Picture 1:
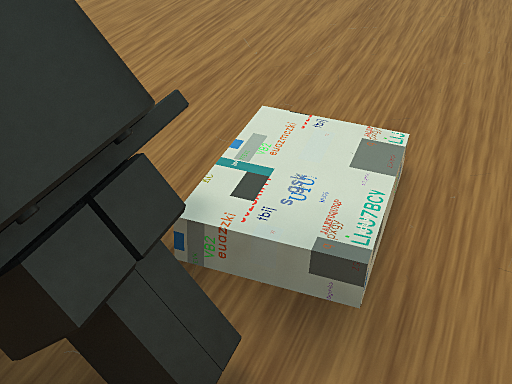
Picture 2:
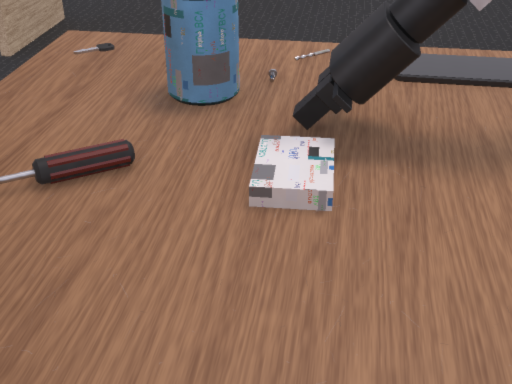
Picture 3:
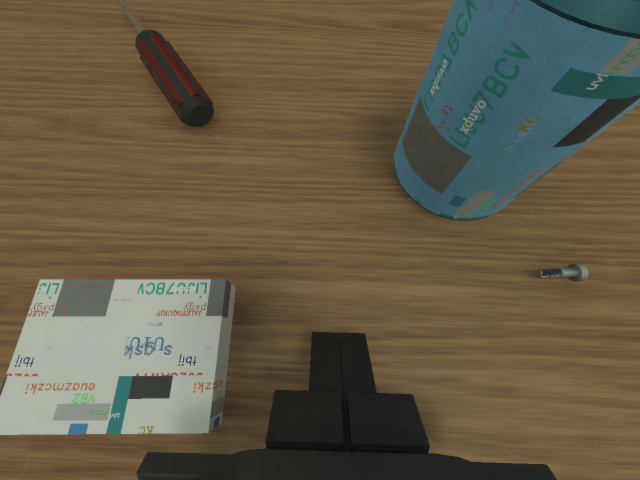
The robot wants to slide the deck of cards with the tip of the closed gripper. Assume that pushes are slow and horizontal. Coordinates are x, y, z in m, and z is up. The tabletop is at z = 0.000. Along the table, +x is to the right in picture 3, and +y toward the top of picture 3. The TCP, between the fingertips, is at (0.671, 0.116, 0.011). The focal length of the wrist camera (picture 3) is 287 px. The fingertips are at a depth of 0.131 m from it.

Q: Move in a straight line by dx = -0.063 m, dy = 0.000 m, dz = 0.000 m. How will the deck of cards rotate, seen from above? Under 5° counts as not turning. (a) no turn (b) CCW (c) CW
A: a

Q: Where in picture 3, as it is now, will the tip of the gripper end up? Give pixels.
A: (198, 349)
